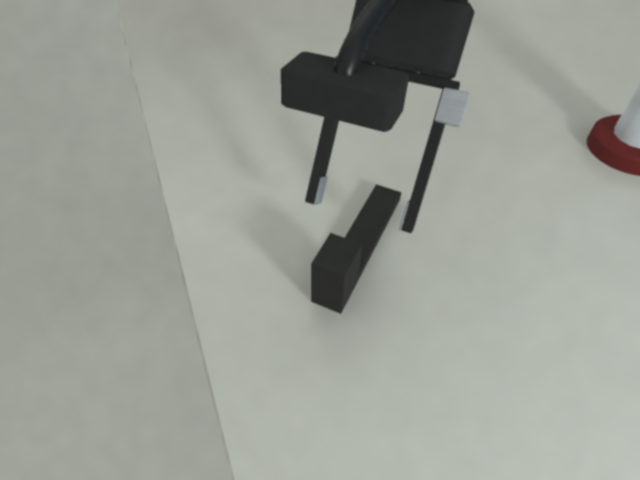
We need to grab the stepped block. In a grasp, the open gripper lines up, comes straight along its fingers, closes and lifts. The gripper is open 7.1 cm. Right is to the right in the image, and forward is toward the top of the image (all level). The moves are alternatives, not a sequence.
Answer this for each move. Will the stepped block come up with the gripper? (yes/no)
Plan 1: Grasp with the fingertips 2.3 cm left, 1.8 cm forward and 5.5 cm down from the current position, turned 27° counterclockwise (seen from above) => no
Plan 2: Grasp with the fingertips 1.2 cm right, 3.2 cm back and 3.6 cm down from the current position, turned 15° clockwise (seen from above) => no
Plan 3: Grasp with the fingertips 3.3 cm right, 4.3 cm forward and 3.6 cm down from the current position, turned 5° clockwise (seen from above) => yes
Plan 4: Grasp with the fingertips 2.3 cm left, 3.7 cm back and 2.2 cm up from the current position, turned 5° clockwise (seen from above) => no
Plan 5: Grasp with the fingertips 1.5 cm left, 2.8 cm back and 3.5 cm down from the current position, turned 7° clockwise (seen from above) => yes
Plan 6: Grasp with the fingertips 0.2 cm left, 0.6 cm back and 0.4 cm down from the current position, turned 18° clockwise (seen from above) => no
